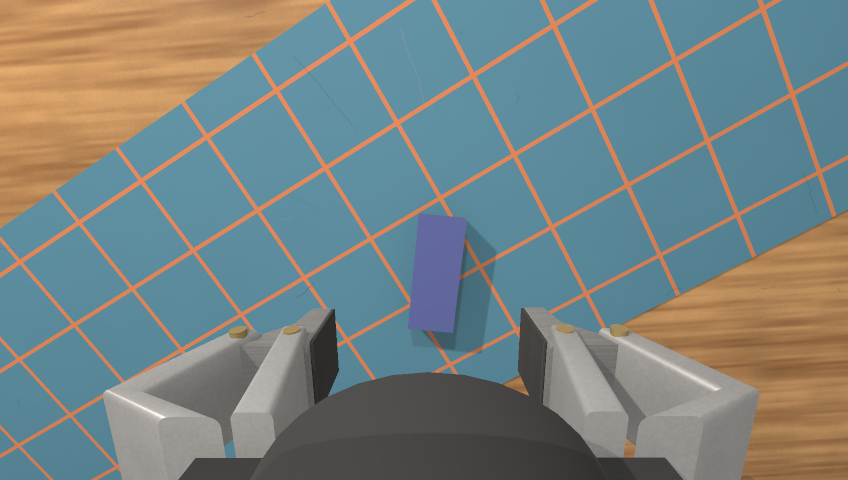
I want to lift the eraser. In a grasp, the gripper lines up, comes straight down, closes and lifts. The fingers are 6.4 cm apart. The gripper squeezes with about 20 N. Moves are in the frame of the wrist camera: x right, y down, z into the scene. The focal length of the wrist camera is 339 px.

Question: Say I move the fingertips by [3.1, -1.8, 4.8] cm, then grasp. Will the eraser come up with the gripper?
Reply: No.

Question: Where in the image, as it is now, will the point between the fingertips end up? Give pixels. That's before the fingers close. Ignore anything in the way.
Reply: [490, 274]

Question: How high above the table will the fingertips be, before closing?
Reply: 1.5 cm

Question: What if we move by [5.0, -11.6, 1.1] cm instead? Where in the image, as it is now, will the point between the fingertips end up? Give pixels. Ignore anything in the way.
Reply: [557, 28]

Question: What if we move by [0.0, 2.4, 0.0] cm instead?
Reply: [427, 407]

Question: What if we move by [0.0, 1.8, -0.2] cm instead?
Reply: [427, 393]

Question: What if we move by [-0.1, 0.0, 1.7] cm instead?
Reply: [424, 327]
